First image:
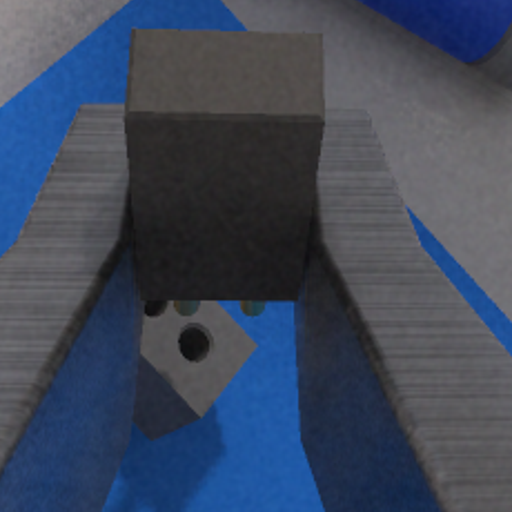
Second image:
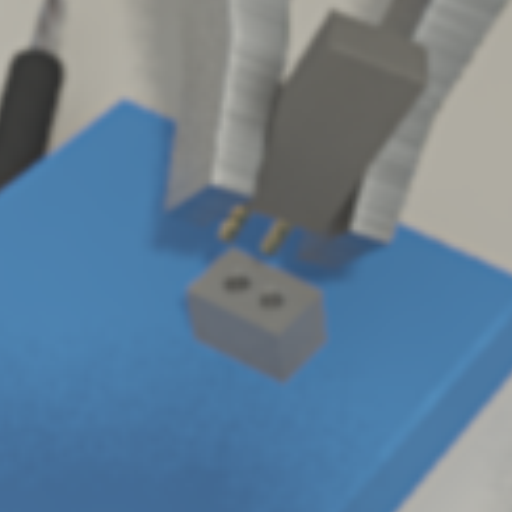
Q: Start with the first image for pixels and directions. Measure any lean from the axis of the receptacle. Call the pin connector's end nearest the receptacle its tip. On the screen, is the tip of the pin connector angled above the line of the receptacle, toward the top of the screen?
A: No
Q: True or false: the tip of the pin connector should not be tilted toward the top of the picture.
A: False
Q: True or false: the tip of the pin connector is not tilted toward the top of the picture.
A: True
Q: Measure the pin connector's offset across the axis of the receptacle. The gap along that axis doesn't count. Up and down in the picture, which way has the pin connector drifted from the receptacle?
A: Down
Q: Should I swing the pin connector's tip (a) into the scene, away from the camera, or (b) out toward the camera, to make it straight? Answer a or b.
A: b
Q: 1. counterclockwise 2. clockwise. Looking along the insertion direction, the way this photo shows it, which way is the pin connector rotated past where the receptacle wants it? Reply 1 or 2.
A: 1
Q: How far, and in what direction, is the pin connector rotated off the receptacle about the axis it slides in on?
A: 37 degrees counterclockwise
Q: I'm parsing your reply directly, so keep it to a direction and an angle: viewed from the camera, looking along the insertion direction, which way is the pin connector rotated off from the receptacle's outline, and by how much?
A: counterclockwise 37°
